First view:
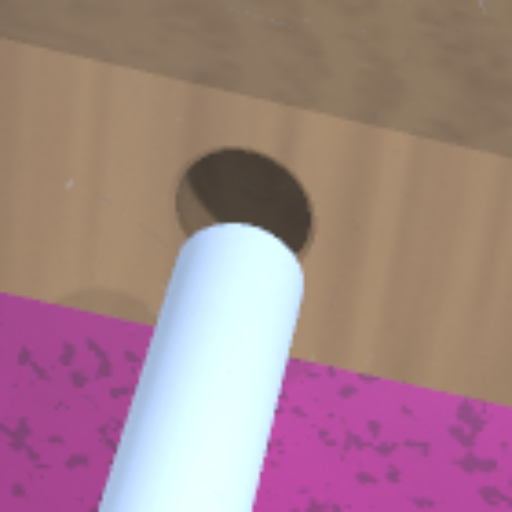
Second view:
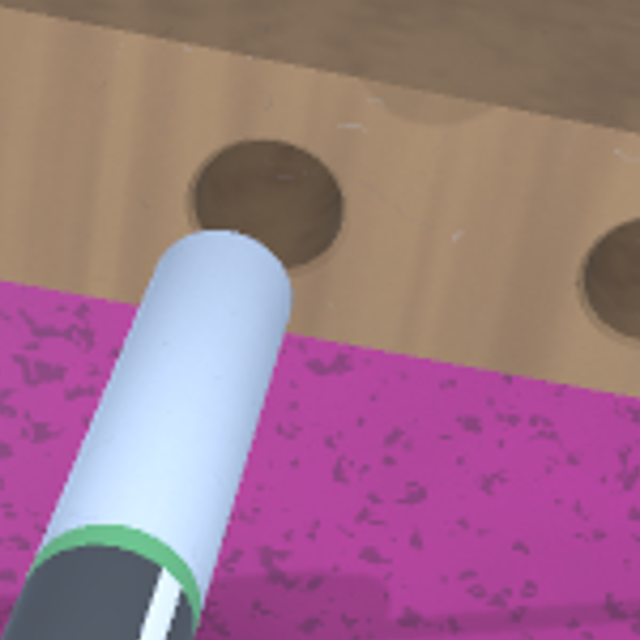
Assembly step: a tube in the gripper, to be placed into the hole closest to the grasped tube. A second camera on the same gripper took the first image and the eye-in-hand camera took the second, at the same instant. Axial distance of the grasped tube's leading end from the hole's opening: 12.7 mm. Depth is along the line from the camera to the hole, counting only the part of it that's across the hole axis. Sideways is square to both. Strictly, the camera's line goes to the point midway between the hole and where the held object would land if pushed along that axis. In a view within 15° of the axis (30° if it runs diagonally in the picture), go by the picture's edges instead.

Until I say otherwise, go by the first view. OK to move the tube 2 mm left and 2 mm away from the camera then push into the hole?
Not yet. Tilt the tube's tail end 4 degrees left and 5 degrees towards the camera, pivoting on its leading end. Then make that move, and slide it straight in.
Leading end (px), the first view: (241, 271)
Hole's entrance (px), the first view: (241, 215)
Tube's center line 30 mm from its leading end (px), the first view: (186, 471)
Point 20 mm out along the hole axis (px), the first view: (199, 312)
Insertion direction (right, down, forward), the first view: [0.06, -0.61, 0.79]
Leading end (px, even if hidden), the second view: (224, 289)
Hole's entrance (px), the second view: (268, 210)
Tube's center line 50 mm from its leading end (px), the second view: (115, 595)
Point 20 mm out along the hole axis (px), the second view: (244, 329)
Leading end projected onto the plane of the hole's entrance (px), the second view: (240, 215)
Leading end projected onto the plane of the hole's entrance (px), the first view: (266, 211)
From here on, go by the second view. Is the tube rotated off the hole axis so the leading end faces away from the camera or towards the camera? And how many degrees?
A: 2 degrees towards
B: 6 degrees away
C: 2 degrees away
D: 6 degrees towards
B
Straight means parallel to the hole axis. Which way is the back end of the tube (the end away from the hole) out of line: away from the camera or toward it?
Toward it
